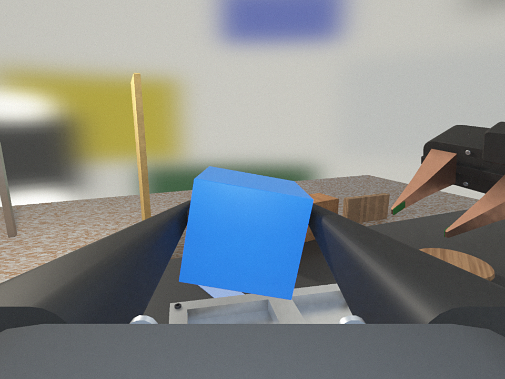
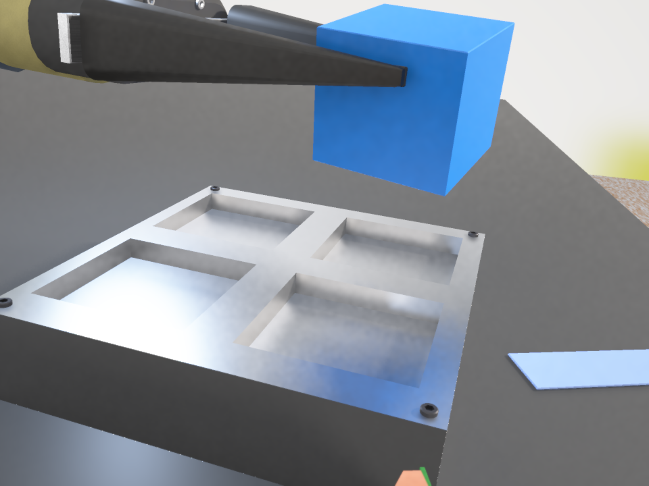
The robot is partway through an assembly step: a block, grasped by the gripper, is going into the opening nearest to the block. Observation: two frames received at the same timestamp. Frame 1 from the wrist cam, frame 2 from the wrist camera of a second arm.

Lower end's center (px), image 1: (237, 266)
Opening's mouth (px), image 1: (235, 331)
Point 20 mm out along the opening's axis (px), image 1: (235, 302)
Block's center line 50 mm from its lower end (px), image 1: (252, 183)
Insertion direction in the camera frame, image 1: [0.00, 0.97, 0.22]
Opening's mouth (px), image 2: (391, 247)
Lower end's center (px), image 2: (404, 153)
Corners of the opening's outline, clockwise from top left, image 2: (346, 217), (463, 238), (449, 285), (310, 257)
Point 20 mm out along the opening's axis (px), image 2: (397, 204)
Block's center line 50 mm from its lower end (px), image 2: (419, 30)
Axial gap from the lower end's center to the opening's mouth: 43.0 mm
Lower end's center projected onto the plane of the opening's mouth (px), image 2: (392, 248)
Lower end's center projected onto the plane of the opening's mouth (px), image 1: (237, 330)

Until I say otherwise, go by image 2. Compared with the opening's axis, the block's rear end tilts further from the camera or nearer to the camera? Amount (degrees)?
Nearer, 11°

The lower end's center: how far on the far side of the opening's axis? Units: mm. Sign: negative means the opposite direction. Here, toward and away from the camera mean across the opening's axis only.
-1.2

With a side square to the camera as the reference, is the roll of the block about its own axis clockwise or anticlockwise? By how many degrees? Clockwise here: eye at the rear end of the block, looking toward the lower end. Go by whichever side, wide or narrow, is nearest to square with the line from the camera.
Clockwise, 21°

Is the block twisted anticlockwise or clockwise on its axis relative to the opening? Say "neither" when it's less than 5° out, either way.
Clockwise

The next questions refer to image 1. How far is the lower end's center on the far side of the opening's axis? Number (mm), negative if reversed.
+0.6

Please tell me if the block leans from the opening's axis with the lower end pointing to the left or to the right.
Left

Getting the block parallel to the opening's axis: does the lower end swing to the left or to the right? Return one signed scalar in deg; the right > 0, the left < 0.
+10
